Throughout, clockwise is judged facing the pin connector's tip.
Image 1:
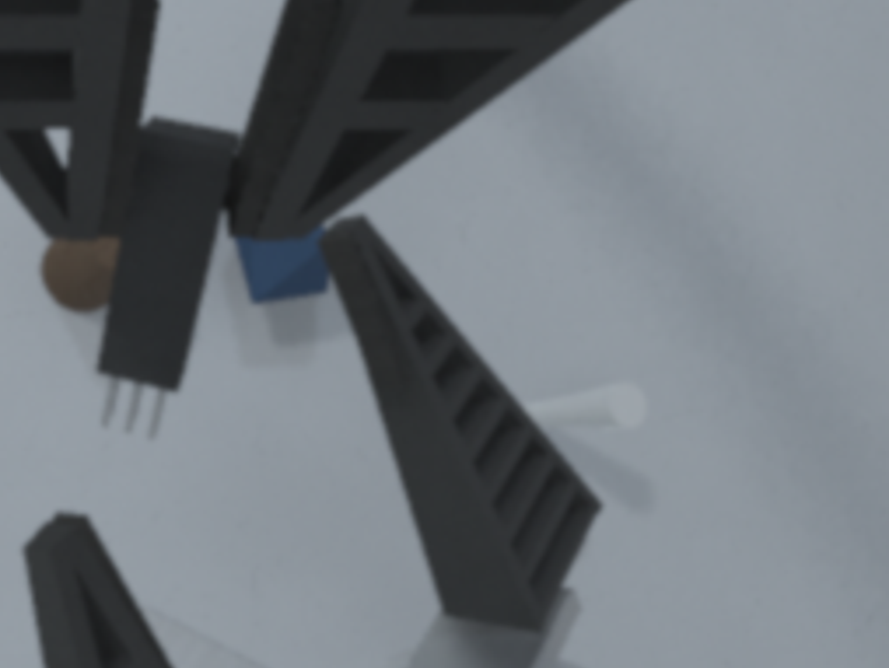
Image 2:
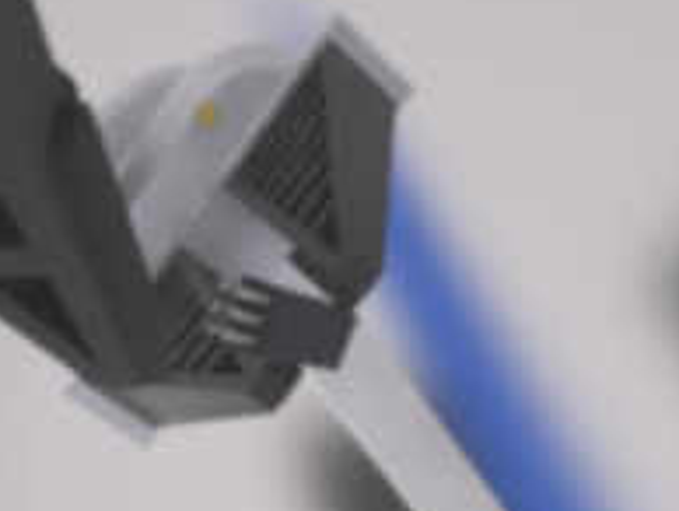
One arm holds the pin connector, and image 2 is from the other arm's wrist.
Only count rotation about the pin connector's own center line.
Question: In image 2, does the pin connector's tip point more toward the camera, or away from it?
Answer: toward

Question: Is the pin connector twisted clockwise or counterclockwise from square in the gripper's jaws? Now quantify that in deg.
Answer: counterclockwise, 16 deg
